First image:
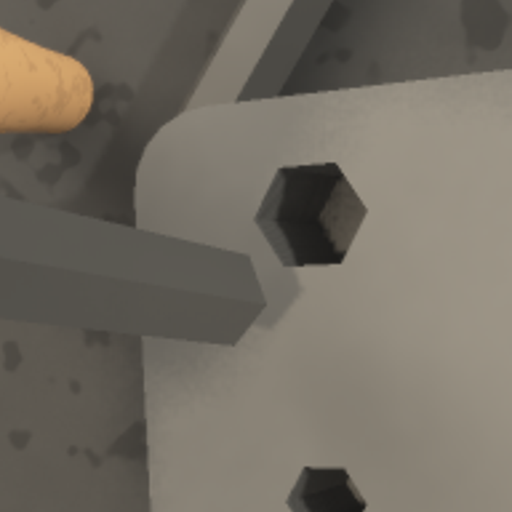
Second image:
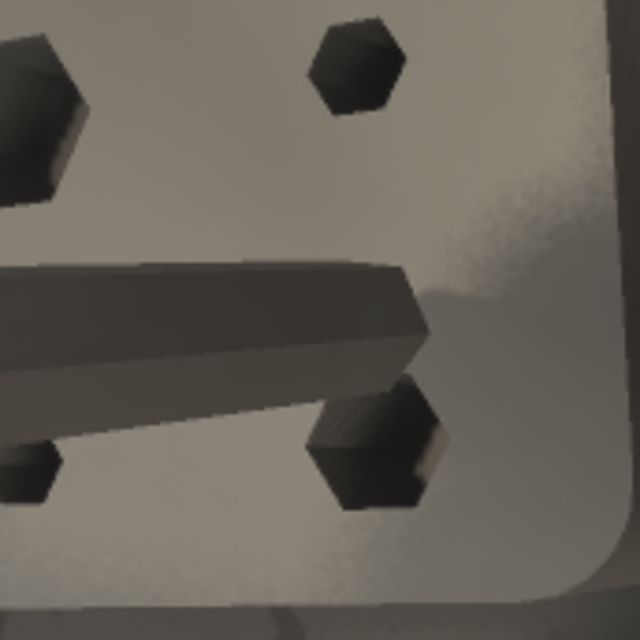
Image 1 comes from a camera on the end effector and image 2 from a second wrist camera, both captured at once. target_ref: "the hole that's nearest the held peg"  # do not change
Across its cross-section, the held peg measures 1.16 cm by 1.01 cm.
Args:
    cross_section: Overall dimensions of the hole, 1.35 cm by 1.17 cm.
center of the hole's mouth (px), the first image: [309, 215]
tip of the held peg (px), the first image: [216, 296]
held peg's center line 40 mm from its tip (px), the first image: [40, 265]
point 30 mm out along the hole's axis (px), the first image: [205, 206]
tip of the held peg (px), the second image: [361, 325]
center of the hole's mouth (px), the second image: [376, 442]
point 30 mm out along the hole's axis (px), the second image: [219, 439]
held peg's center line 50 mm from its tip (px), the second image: [40, 350]
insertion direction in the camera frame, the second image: [0.58, 0.02, 0.81]
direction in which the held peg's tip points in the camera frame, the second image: [0.58, -0.06, 0.81]
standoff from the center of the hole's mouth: 15.0 mm
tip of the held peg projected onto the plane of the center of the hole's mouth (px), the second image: [432, 334]
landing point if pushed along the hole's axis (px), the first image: [267, 295]

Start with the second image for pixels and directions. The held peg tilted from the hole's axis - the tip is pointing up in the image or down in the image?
up

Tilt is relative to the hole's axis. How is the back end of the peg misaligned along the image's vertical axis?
Tilted down

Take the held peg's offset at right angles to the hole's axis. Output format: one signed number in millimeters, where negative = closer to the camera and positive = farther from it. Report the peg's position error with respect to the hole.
-4.3

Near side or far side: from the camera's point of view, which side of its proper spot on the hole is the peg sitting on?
Near side

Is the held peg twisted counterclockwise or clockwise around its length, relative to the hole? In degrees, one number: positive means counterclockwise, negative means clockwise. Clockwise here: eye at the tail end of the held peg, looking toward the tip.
-11.1

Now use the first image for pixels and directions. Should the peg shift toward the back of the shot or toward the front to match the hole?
Toward the front

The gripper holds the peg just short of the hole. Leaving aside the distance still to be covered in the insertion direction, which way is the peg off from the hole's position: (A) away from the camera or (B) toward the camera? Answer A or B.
A

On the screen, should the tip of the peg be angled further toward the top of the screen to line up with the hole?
Yes

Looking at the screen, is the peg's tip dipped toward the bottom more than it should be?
Yes
